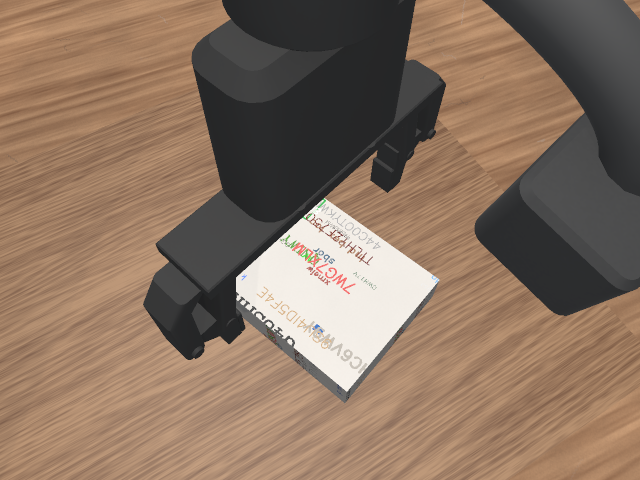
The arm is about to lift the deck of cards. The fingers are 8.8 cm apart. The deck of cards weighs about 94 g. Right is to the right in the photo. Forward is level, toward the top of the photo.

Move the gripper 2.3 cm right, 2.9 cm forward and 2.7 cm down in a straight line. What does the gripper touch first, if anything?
The deck of cards
